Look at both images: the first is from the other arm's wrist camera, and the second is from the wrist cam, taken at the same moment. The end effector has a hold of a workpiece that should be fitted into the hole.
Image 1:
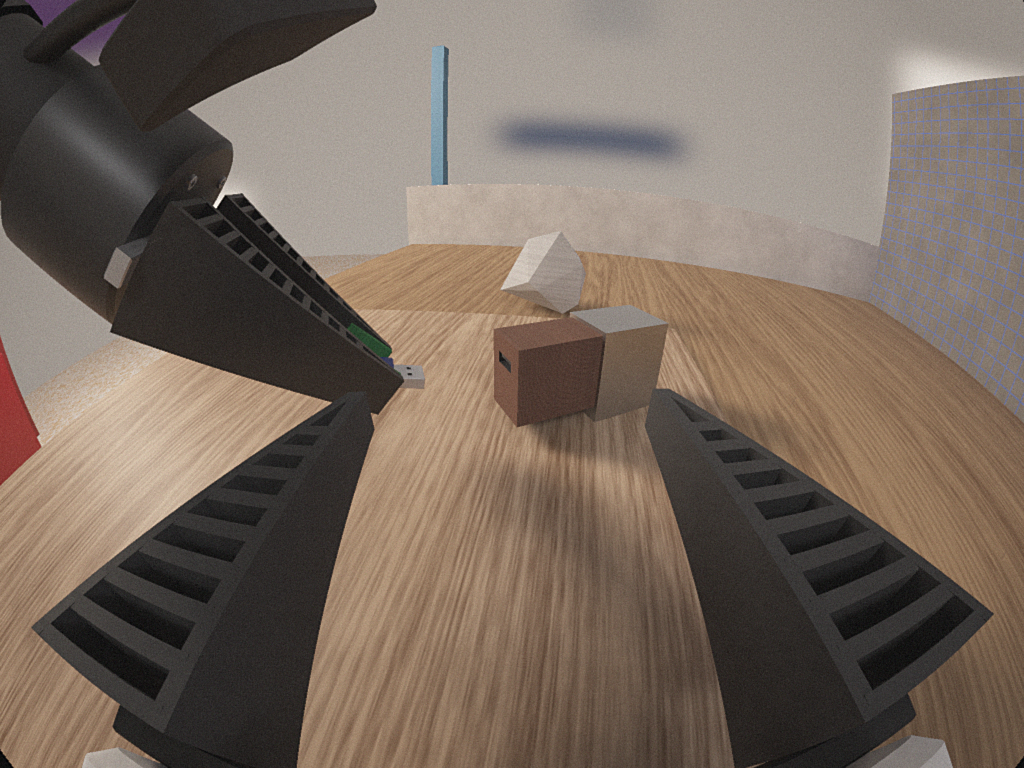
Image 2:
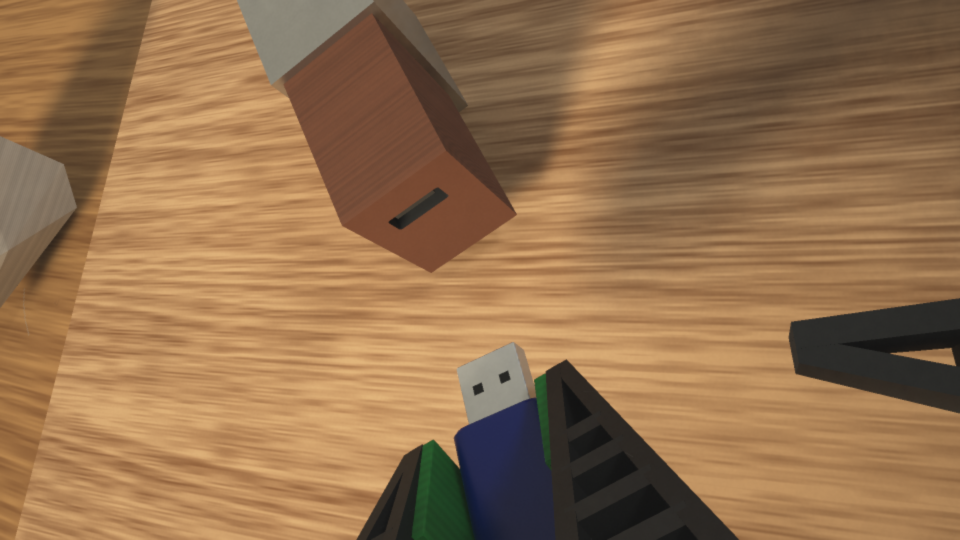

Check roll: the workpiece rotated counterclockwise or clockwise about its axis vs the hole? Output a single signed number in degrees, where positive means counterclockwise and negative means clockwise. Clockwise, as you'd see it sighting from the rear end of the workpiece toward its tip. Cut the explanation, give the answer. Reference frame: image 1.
0

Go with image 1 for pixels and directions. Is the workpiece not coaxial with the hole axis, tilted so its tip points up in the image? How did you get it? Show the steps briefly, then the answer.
Tip at (423, 377)
10 mm back along its center line: (398, 375)
If it were straight, that would be at (398, 381)
The difference has a component of 6.0 px up in the image
At about 2.57 px/mm, that's 6.0 / 2.57 = 2.3 mm
Its rear end leans asin(2.3 / 10) = 13° that way, so its tip points down in the image
Answer: No

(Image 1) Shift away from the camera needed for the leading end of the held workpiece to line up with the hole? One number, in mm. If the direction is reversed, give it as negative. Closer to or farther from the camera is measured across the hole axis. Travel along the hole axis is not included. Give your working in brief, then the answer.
Image 1: tip at (423, 377), hole at (504, 361)
Image 2: tip at (489, 358), hole at (418, 209)
Let g be the gap along the axis, d the offset away from image 1's camera, and s the offset downward in image 1
s ≈ -0.2 mm
In image 1 it looks 32.8 mm out along the axis: 0.93 g + 0.36 d = 32.8
In image 2 it looks -0.2 mm across the axis (right is positive): -0.7 d + 0.71 s = -0.2
Solving: g = 35.2 mm, d = 0.1 mm
Answer: -0.1
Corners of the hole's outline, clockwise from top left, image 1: (498, 350), (511, 362), (510, 373), (498, 361)
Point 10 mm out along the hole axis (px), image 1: (482, 365)
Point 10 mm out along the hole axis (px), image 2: (437, 247)
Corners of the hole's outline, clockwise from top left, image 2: (387, 222), (437, 186), (449, 196), (400, 230)
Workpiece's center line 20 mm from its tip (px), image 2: (517, 465)
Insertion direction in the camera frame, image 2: [-0.41, -0.80, 0.44]
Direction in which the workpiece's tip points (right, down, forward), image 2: [-0.22, -0.79, 0.57]
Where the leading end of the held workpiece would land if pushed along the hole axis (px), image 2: (417, 209)
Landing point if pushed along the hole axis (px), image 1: (504, 361)

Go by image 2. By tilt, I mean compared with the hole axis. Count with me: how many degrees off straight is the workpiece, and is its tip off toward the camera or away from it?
9 degrees, away from the camera.

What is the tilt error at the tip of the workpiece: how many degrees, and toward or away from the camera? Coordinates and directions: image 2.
9° away from the camera
